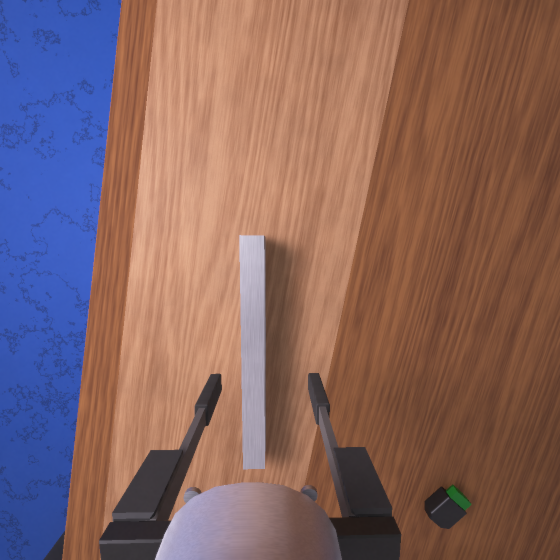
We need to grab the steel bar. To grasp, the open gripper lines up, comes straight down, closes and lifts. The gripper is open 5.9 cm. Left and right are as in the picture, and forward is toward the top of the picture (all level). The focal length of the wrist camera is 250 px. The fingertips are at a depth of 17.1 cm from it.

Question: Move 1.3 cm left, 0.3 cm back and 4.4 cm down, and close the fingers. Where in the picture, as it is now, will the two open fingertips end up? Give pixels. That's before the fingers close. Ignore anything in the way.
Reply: (217, 358) and (286, 358)

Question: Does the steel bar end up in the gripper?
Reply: No.

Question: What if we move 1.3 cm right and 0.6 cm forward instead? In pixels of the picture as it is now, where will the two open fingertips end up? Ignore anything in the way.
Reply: (240, 374) and (326, 373)

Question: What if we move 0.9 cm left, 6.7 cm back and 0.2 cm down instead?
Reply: (212, 467) and (293, 466)

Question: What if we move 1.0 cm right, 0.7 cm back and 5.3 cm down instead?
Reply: (246, 357) and (311, 357)

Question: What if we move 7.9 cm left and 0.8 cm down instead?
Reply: (112, 377) and (196, 376)

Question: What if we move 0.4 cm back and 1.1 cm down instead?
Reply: (225, 378) and (306, 377)

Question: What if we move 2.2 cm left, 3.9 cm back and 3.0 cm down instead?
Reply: (203, 407) and (275, 406)
